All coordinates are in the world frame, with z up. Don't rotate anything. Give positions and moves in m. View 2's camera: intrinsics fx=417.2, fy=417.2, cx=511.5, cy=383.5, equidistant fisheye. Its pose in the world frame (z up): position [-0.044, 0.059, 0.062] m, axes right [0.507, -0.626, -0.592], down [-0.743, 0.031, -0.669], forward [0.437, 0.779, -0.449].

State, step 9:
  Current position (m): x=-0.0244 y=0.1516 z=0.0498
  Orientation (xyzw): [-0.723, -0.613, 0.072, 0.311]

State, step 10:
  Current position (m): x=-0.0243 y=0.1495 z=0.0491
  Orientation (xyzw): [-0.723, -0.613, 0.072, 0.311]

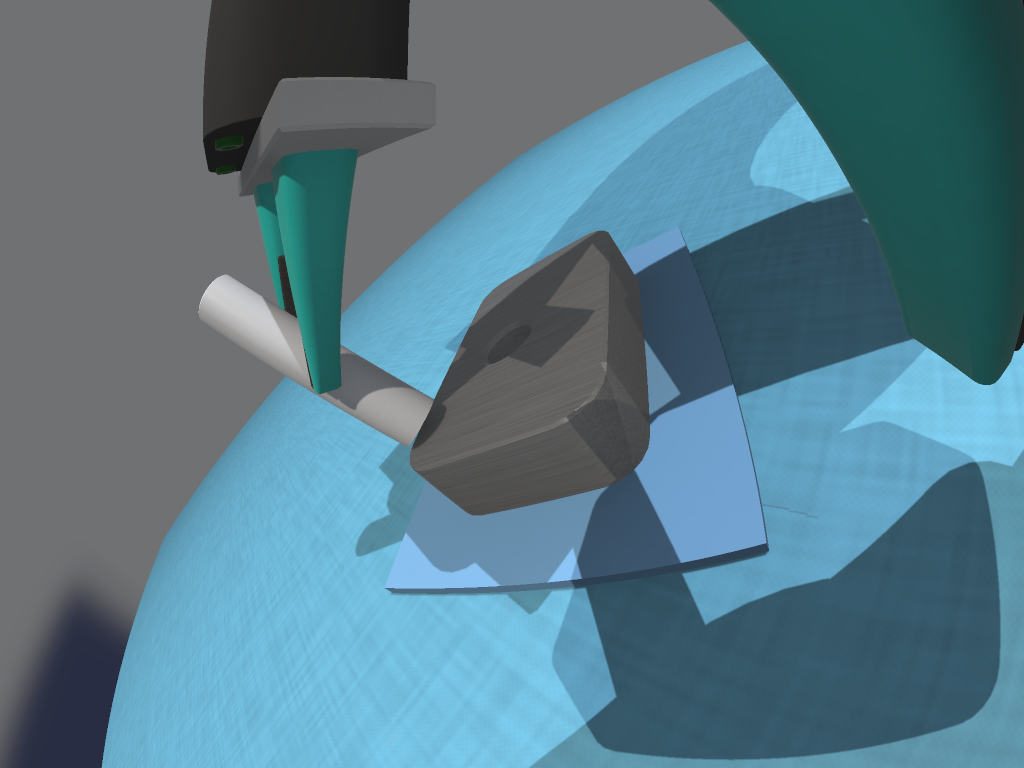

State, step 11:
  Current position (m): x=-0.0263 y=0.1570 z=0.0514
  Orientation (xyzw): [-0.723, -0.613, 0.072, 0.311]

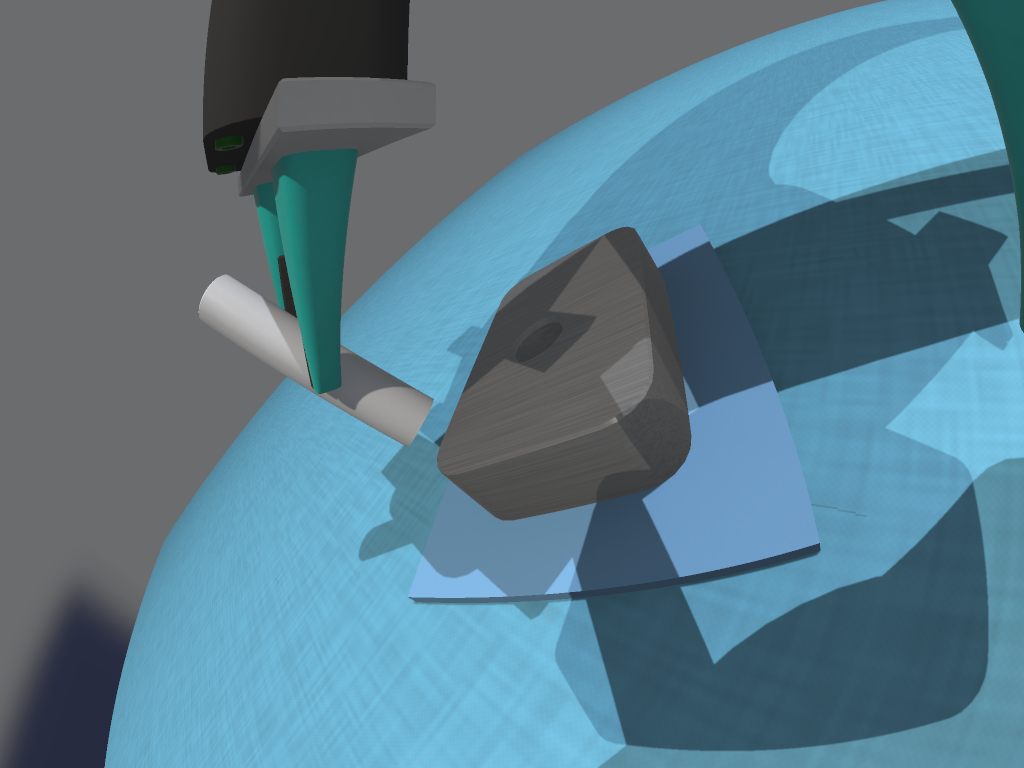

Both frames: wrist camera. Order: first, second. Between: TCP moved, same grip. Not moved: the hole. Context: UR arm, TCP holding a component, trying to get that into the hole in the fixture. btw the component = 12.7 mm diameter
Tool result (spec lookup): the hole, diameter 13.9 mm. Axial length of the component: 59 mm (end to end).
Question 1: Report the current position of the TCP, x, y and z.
x=-0.0263 y=0.1570 z=0.0514

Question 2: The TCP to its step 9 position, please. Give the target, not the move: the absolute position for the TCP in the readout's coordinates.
x=-0.0244 y=0.1516 z=0.0498

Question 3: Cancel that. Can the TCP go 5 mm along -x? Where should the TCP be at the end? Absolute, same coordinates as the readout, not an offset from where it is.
x=-0.0313 y=0.1570 z=0.0514

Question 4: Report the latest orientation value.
[-0.723, -0.613, 0.072, 0.311]
